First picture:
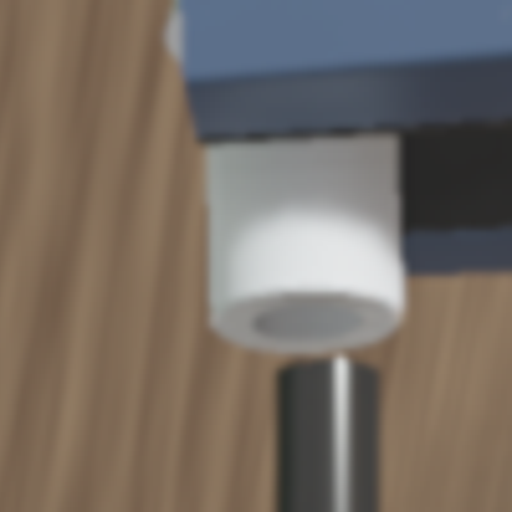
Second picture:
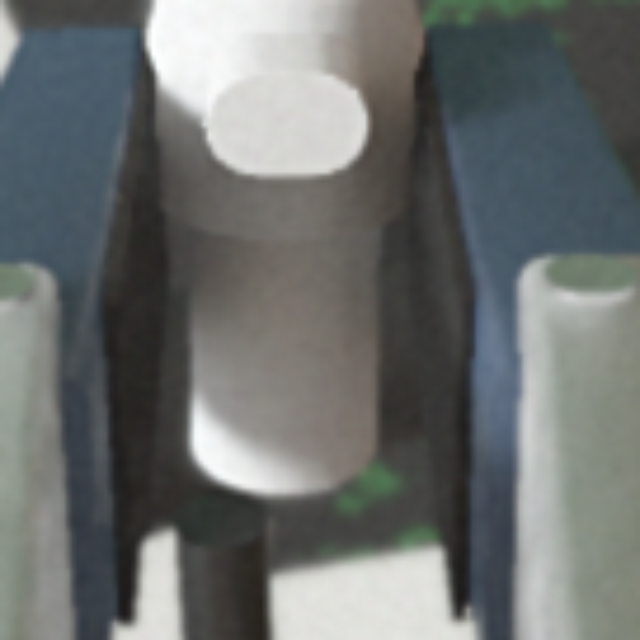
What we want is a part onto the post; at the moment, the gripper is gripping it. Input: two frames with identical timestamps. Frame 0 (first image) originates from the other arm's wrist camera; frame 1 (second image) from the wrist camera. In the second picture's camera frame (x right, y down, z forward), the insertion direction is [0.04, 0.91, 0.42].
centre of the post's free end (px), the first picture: (327, 374)
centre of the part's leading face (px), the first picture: (307, 323)
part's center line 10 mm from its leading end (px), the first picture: (302, 181)
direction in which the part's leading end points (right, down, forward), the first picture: [0.03, 0.99, -0.13]
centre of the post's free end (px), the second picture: (220, 519)
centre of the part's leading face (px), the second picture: (284, 447)
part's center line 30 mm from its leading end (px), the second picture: (285, 50)
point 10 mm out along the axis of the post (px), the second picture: (214, 399)
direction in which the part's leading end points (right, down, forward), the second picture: [0.00, 0.92, 0.39]
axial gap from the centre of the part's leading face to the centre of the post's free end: 4.9 mm
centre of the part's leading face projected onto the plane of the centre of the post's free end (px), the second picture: (287, 505)
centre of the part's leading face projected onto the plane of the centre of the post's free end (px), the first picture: (307, 394)
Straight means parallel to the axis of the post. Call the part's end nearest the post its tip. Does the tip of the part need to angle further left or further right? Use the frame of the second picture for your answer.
Further right
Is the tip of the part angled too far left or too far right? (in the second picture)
Too far left
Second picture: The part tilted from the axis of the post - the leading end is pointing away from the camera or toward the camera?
toward
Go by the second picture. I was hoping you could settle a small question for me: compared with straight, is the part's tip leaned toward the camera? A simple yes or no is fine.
Yes
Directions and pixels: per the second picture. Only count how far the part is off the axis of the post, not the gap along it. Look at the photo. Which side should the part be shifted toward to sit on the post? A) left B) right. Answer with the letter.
A
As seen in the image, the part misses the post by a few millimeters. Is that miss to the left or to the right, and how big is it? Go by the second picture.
To the right, 4.8 mm
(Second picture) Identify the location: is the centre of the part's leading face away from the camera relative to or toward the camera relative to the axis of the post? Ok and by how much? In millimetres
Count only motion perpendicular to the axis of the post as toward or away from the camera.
away, 1.4 mm
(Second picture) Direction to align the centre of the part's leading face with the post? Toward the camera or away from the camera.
toward
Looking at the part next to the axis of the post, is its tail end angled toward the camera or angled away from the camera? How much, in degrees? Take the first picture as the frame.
away, 2°
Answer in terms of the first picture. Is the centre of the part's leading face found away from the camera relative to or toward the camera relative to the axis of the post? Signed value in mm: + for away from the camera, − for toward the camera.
4.8
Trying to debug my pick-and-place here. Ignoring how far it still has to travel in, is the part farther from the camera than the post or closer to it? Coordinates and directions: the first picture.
Farther
